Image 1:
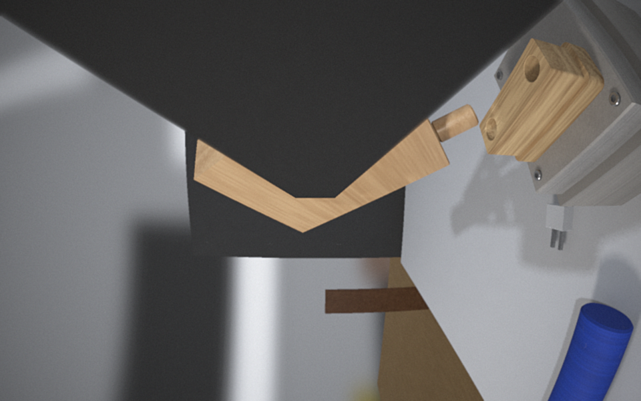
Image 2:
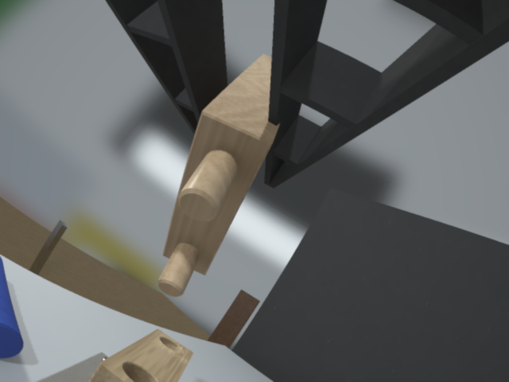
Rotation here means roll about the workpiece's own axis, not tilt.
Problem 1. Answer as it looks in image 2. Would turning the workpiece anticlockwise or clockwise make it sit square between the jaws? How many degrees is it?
5° anticlockwise
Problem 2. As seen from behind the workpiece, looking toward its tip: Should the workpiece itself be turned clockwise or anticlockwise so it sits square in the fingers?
Clockwise
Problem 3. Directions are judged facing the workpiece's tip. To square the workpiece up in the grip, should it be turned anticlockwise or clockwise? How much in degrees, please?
5° anticlockwise
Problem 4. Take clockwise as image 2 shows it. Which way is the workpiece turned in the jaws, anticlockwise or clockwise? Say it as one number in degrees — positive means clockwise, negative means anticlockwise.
5
